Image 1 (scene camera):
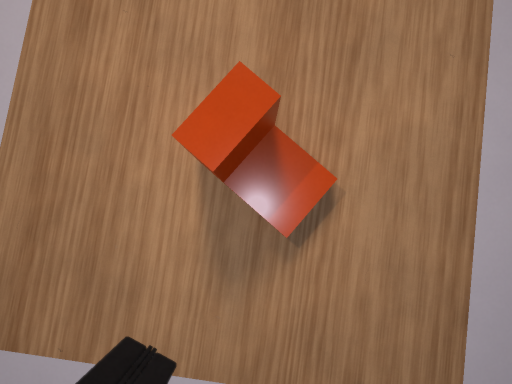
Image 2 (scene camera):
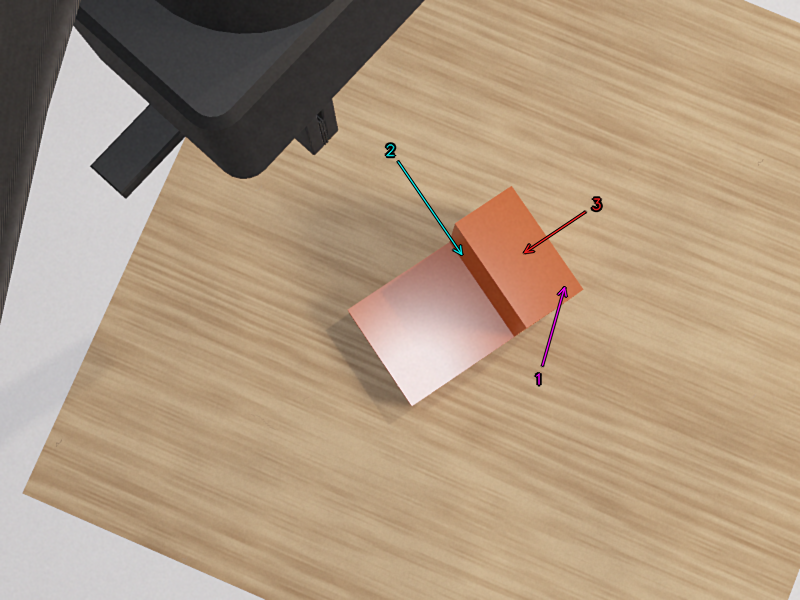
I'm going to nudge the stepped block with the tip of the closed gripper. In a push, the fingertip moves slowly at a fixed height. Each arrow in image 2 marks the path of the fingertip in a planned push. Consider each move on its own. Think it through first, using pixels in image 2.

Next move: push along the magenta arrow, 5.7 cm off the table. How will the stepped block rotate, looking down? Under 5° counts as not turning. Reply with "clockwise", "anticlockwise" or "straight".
Center of mass: (483, 287)
Path: (542, 365) to (564, 287)
Looking along the push, its line passes 3.3 cm right of the center of mass.
Pushing on the right turns it counterclockwise.
Answer: anticlockwise

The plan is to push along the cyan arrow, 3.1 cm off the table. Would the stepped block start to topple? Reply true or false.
Center of mass: (483, 287)
Path: (398, 161) to (461, 254)
The push is 3.1 cm up, and the edge of the base is 2.7 cm past the center of mass.
Tipping takes table friction over about 0.9, and most tables have less.
Answer: false
